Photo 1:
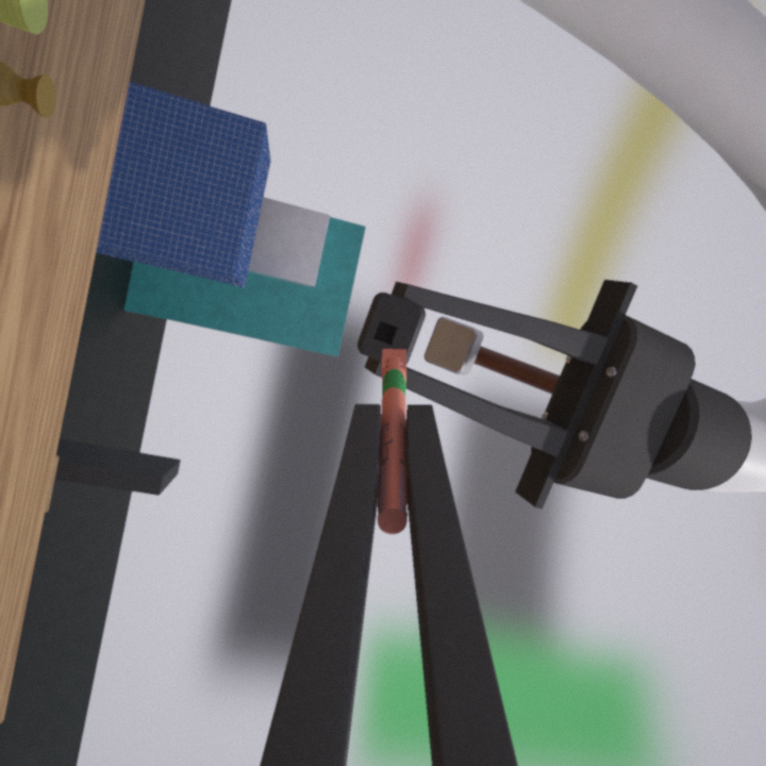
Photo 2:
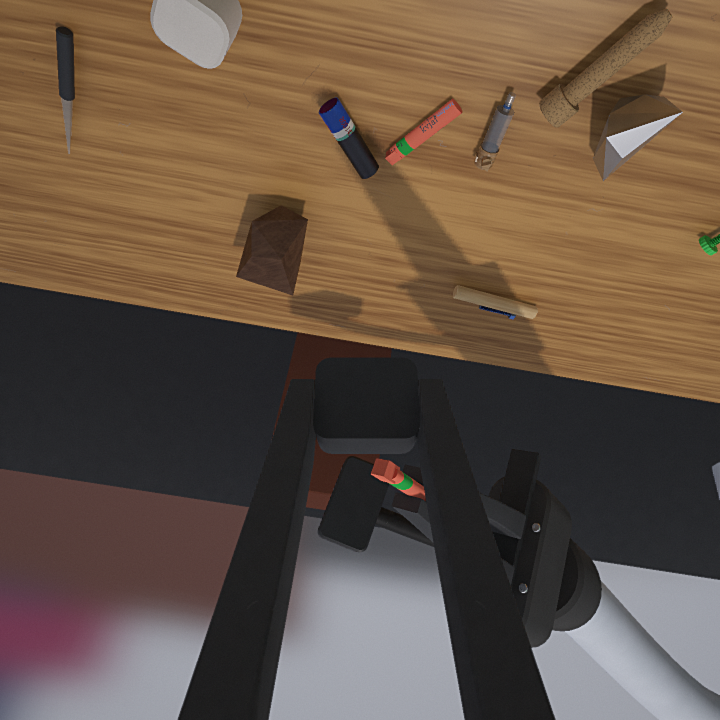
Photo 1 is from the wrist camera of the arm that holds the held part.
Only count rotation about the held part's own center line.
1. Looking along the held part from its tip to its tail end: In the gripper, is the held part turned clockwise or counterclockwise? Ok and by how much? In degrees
0.0°
